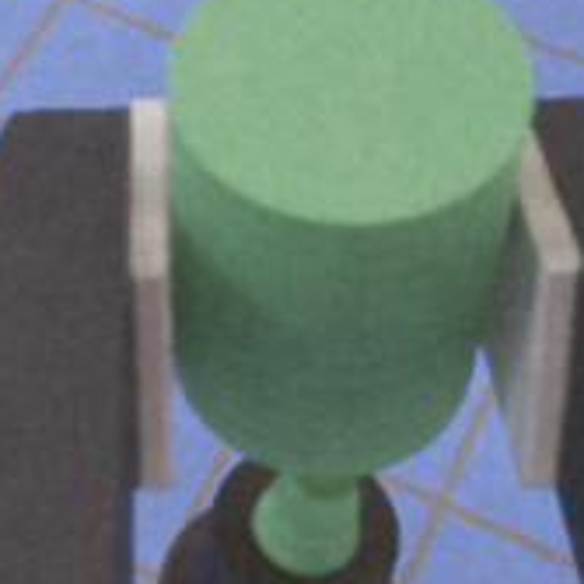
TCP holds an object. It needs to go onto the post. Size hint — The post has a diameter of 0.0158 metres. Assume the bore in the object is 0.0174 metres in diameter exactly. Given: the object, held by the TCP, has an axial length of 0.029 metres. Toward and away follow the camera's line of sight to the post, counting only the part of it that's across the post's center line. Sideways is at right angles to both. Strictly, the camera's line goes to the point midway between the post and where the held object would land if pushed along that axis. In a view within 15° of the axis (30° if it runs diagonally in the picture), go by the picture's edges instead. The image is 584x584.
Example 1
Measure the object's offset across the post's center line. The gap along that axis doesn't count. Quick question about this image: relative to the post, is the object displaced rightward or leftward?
It's displaced leftward.

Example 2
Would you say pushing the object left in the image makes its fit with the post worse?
Yes

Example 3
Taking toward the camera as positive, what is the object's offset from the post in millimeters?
-3.9 mm

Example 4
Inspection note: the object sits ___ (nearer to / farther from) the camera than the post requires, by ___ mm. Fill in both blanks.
Farther from, 3.9 mm

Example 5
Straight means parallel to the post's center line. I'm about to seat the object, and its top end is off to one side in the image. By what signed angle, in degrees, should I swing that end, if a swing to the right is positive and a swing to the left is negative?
7°

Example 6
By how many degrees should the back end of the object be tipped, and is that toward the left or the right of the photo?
7°, toward the right.

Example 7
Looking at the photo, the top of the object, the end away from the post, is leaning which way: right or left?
left
